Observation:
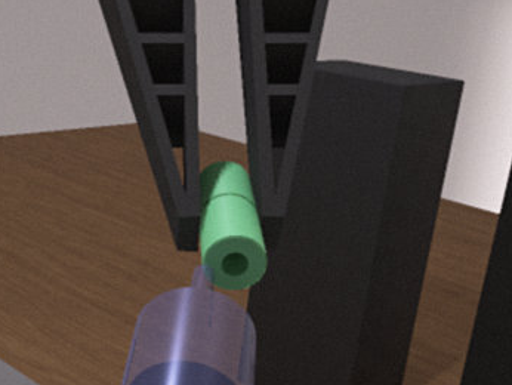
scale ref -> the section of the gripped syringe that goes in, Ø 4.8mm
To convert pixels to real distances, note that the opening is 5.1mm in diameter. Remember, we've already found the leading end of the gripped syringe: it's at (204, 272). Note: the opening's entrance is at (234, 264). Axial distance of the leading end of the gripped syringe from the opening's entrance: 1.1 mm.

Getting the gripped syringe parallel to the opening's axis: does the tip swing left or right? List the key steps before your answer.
Tip at (204, 272)
20 mm back along its center line: (194, 341)
If it were straight, that would be at (210, 337)
The difference has a component of 16.2 px left
At about 6.07 px/mm, that's 16.2 / 6.07 = 2.7 mm
Its tail end leans asin(2.7 / 20) = 8° that way, so its tip points right
Answer: left
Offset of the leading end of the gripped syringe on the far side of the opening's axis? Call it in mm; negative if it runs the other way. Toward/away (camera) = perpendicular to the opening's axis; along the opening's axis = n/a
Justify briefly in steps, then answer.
Tip at (204, 272), opening at (234, 264)
Gap along the axis ≈ 1.1 mm
Pushed straight in, it lands at (204, 269)
Its miss has a component of 1.7 px away from the camera
Scale that way ≈ 4.57 px/mm
Offset = 1.7 / 4.57 = 0.4 mm
Answer: 0.4
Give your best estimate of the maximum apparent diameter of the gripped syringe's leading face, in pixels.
21
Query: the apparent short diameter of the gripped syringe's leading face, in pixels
17
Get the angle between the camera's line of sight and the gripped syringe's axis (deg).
35
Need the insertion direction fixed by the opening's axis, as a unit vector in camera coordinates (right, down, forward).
[0.00, -0.52, 0.86]
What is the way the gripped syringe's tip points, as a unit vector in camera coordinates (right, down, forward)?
[0.13, -0.55, 0.82]
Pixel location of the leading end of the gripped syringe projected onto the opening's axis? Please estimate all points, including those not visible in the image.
(235, 267)
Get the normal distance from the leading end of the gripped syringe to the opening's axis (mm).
5.8
